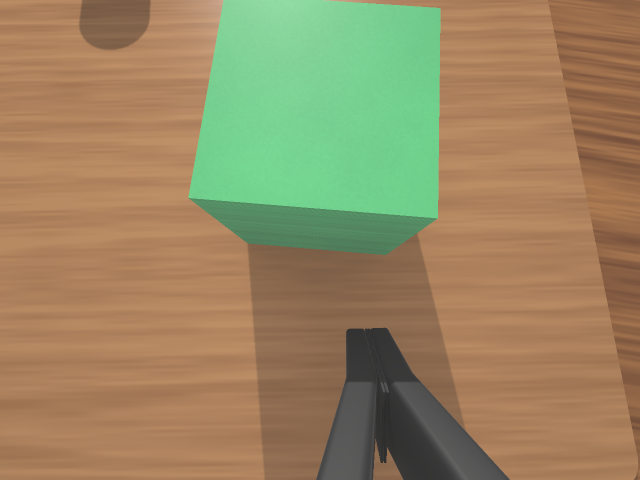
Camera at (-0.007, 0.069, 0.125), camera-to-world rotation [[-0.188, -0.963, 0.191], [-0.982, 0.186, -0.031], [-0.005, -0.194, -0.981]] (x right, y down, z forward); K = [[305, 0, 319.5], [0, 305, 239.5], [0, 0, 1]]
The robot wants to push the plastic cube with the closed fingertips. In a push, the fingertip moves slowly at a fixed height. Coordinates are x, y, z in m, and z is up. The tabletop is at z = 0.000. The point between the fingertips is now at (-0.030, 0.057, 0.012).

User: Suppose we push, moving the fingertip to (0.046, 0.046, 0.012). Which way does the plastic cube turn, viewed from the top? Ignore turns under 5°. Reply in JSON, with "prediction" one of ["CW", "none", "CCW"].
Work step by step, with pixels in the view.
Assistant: The push goes from (366, 357) to (354, 155).
In the view, it goes mostly up.
The center of mass is at (322, 152). Projected to the push's height, it's at (322, 172).
The push's line passes right of the center of mass.
Pushing up, right of the center of mass, turns it counterclockwise.
Answer: {"prediction": "CCW"}

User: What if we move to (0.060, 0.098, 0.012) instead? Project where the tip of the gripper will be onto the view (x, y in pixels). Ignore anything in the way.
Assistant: (219, 146)

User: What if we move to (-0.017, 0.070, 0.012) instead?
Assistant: (324, 328)
